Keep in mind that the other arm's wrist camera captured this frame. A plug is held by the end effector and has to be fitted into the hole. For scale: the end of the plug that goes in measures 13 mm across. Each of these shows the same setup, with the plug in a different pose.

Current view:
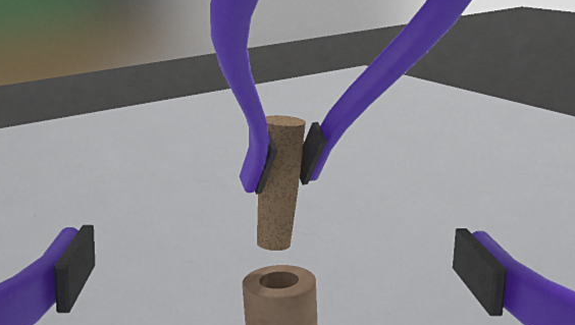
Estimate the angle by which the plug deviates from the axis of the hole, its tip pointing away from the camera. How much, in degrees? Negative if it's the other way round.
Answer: -1.2

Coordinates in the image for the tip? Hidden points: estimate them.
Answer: (273, 244)

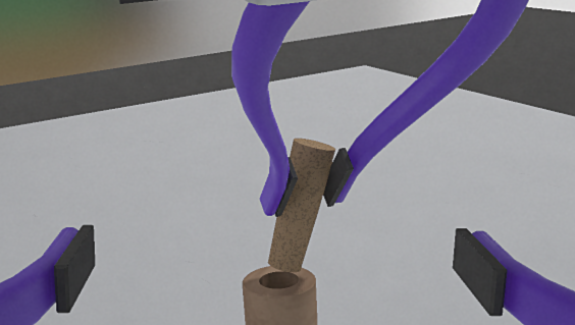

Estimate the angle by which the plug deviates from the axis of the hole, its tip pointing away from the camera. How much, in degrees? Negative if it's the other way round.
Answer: -5.6

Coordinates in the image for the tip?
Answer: (284, 265)

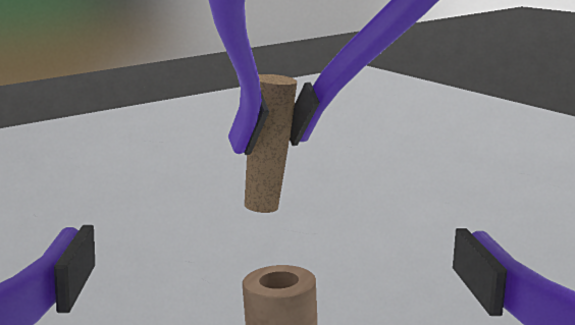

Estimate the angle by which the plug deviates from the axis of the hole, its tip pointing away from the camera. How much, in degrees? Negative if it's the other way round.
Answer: 0.3

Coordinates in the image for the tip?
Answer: (261, 206)

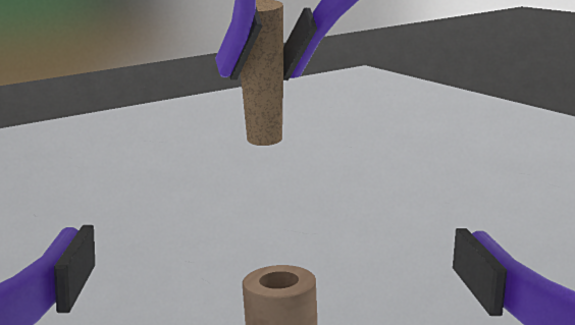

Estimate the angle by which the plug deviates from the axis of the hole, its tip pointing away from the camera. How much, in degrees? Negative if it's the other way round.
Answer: 7.1

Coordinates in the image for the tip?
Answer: (264, 138)

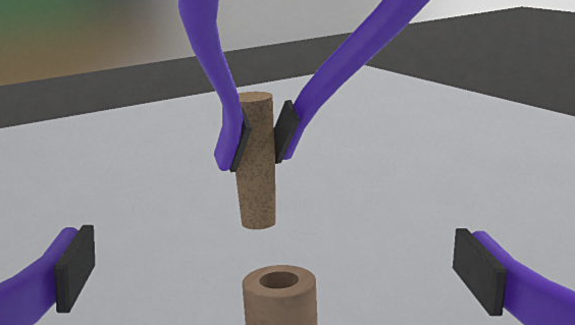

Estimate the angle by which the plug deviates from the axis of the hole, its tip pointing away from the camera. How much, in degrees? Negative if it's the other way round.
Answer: 0.0

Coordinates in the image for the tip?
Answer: (258, 223)

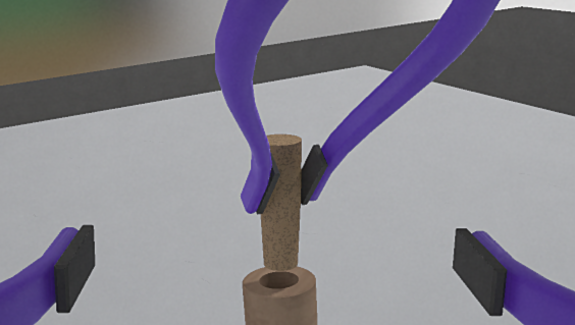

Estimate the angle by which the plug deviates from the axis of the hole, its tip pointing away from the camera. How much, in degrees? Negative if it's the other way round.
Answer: -1.1

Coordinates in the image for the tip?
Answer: (280, 263)

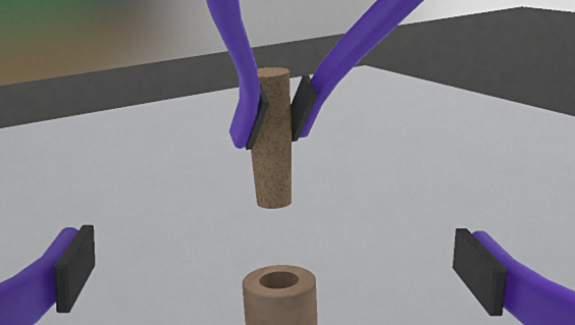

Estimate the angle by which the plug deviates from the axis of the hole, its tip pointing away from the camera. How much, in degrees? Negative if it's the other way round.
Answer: 0.0

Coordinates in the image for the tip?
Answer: (274, 202)

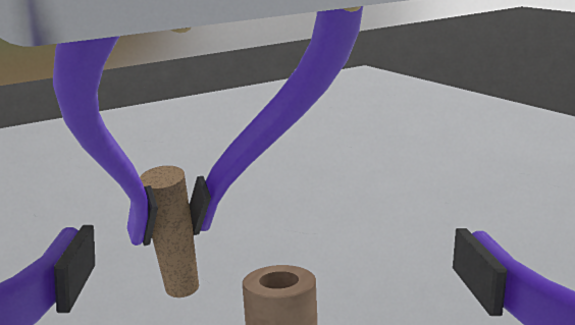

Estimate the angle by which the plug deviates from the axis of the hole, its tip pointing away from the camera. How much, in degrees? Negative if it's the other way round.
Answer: 10.8

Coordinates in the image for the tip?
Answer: (182, 287)
